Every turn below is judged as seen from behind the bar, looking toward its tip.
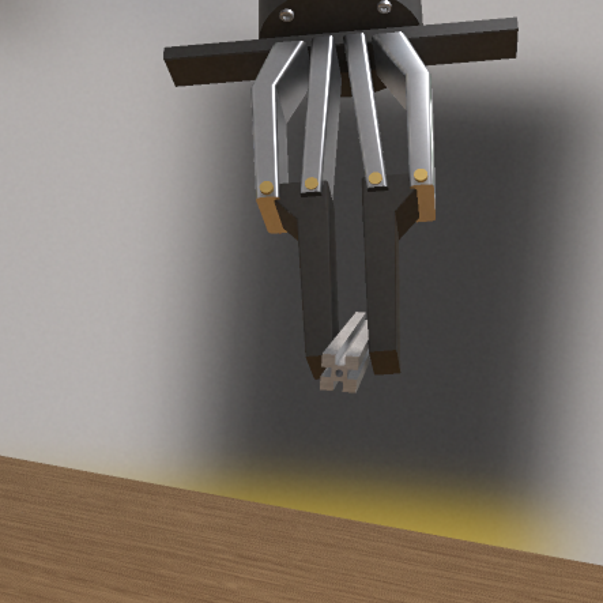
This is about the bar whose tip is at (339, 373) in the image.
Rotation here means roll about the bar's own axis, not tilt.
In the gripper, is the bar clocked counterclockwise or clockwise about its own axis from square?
Counterclockwise
